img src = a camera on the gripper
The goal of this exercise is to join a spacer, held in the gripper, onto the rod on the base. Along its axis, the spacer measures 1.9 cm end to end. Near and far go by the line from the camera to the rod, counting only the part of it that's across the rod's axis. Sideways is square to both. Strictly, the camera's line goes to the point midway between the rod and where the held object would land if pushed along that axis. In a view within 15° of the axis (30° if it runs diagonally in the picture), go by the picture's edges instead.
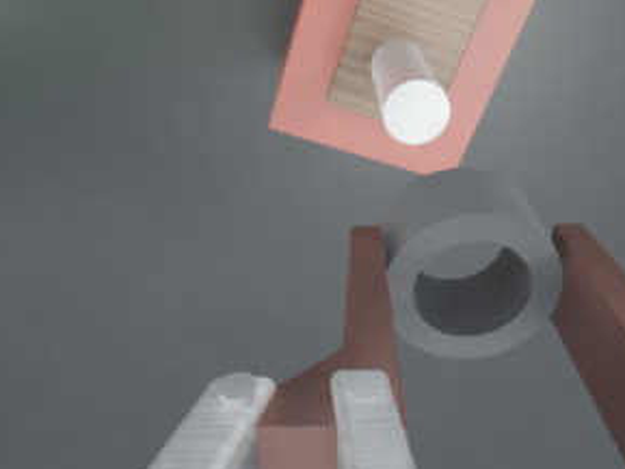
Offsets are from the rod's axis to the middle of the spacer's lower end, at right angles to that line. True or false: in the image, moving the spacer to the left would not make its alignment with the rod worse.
False
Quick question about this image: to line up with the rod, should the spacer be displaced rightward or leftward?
It should be displaced rightward.
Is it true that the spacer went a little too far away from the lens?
Yes
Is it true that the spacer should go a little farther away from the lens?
No
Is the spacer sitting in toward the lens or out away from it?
out
